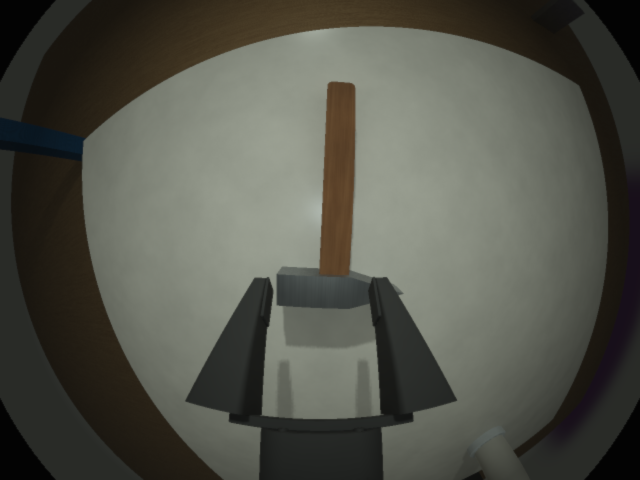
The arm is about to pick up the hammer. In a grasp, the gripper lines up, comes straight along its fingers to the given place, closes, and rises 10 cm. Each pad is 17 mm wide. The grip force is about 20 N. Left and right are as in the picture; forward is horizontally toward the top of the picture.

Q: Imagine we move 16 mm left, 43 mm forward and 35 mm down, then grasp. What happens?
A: A finger hits the hammer on the way in.

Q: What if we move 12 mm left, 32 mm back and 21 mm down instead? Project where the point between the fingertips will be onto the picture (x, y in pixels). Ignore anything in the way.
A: (305, 314)

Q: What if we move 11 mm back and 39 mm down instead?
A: (320, 282)

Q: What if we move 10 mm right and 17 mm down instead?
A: (334, 277)
